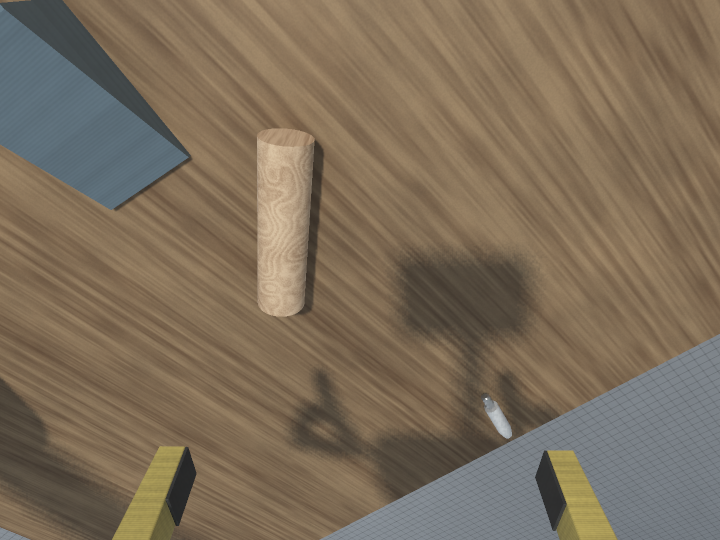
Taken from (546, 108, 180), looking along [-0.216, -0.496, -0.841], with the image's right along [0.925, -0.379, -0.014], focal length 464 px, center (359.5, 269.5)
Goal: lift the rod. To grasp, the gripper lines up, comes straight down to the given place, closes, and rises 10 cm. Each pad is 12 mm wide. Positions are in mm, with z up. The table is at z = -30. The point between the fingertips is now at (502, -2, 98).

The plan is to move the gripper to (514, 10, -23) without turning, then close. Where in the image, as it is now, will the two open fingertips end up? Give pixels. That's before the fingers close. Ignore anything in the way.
(278, 221) and (481, 222)

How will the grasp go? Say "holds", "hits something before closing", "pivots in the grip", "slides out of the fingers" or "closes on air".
hits something before closing

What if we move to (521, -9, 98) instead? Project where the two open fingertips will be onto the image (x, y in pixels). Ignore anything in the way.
(263, 460) and (611, 463)

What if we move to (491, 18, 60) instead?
(167, 336) and (459, 338)

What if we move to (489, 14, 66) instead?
(162, 357) and (459, 359)

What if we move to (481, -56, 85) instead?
(237, 526) and (499, 529)
